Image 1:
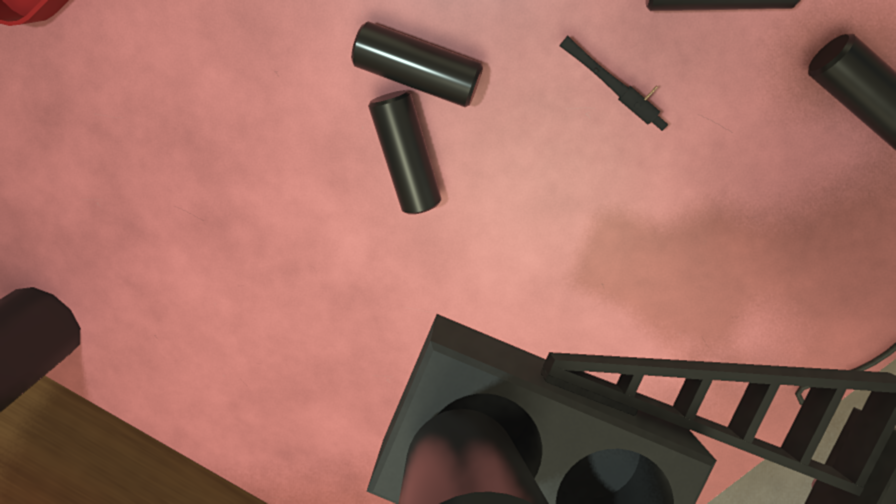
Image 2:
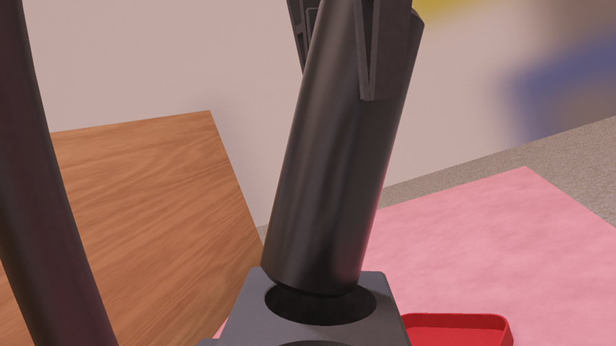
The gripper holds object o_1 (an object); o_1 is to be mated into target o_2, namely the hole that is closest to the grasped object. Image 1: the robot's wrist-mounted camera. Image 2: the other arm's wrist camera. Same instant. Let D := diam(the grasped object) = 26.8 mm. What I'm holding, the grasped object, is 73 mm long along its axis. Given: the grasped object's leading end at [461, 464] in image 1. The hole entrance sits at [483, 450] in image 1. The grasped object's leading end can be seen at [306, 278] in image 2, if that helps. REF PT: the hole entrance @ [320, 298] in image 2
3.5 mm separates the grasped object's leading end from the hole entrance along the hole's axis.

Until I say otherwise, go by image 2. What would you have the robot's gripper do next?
Tilt the object's rear end 12° to the left, pivoting on its tip. Shift the object 4 mm to the right and 4 mm nearer to the camera. Then push it straight in.
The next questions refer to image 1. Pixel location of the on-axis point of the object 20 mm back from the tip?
[465, 487]
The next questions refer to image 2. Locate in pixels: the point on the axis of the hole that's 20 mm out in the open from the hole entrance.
[323, 224]
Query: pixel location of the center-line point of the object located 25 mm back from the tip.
[328, 189]
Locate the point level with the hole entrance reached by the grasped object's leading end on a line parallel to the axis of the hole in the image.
[306, 291]
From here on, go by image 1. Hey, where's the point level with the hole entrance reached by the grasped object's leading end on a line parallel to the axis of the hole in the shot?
[461, 457]
